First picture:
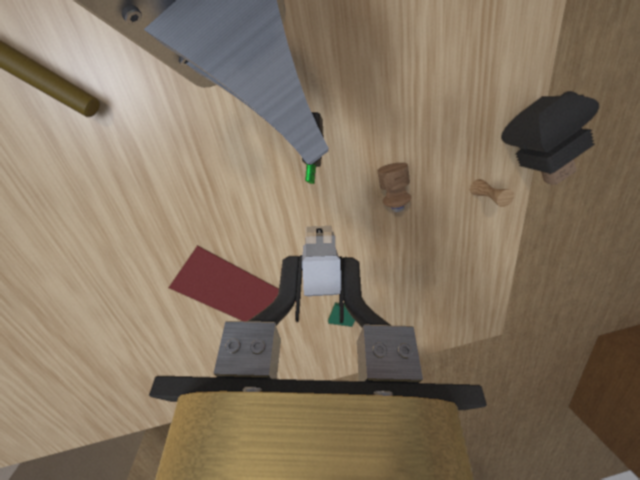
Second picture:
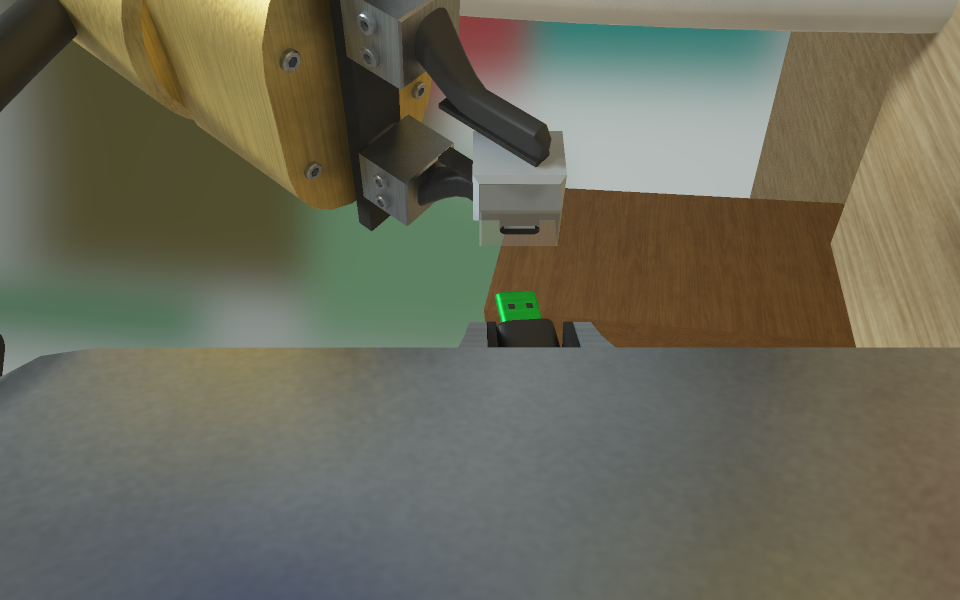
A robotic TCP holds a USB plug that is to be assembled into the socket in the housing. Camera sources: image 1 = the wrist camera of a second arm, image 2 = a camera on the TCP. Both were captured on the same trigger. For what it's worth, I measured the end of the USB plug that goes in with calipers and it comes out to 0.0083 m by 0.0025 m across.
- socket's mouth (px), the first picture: (319, 230)
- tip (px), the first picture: (309, 182)
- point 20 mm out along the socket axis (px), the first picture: (318, 180)
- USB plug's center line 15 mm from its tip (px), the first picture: (313, 142)
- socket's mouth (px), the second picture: (519, 230)
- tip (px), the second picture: (514, 294)
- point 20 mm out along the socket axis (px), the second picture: (523, 306)
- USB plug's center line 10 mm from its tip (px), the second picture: (526, 340)
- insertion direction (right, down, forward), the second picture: [0.00, -0.81, 0.58]
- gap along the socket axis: 19.2 mm
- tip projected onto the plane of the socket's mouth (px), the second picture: (512, 220)
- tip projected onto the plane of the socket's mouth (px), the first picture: (311, 231)

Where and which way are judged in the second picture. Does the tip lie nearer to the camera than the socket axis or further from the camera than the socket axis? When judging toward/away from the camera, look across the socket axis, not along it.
nearer

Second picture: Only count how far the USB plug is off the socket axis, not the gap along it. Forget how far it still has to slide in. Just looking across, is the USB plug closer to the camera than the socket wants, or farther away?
closer

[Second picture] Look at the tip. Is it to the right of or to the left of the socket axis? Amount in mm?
left, 1.5 mm

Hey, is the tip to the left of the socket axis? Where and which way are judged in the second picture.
yes

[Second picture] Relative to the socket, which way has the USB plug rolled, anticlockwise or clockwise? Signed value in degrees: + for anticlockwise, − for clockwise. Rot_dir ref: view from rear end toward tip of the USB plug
-14

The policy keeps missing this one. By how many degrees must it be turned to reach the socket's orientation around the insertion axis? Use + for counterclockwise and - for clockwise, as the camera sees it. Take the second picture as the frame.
14°

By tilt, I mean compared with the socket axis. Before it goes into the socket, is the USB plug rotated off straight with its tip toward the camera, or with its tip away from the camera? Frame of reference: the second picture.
It's rotated with its tip toward the camera.

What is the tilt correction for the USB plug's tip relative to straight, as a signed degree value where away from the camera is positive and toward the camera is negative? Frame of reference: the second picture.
+8°

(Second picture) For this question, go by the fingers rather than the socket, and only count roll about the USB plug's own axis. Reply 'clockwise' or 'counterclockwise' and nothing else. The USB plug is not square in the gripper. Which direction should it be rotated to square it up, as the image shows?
counterclockwise

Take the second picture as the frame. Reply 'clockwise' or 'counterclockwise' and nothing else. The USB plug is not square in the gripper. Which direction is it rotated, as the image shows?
clockwise
